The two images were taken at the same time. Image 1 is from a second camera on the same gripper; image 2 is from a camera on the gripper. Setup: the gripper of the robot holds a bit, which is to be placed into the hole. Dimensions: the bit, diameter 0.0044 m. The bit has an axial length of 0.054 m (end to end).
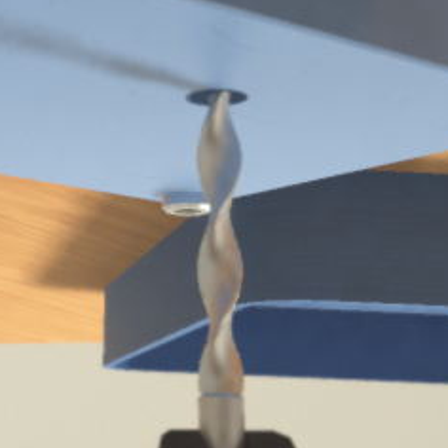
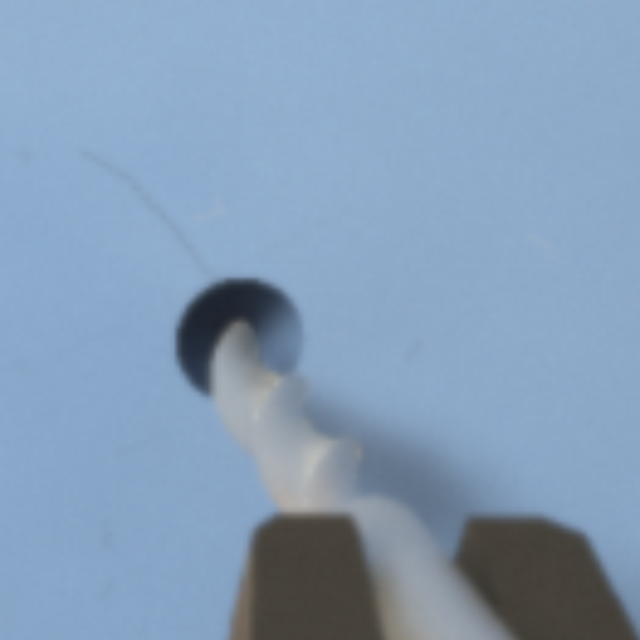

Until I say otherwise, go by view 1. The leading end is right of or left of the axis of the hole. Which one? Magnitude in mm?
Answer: 0 mm
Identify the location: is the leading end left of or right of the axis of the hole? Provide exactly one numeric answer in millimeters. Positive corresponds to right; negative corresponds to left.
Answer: 0
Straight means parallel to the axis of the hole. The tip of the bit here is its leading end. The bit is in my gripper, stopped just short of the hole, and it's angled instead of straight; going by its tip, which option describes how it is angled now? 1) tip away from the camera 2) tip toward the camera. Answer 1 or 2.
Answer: 2
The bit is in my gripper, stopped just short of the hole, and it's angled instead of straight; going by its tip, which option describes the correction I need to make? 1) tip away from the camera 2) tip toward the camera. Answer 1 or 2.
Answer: 1
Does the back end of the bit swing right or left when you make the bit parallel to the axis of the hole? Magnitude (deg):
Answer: Left, 1 deg
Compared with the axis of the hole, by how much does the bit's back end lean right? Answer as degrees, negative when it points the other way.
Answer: 1
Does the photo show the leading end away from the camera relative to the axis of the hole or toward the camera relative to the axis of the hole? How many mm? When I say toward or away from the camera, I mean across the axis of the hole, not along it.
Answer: Toward, 1 mm
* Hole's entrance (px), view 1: (216, 97)
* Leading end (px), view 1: (218, 96)
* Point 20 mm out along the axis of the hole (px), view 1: (213, 294)
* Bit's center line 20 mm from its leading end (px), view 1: (220, 296)
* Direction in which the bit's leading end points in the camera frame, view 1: [0.01, -0.99, 0.11]
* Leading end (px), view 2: (239, 365)
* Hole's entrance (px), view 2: (239, 340)
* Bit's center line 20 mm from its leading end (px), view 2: (322, 480)
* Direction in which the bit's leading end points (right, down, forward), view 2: [-0.03, -0.18, 0.98]
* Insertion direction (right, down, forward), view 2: [-0.05, -0.21, 0.98]
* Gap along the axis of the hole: 0 mm
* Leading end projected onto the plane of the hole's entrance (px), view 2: (238, 364)
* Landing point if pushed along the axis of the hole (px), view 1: (218, 94)
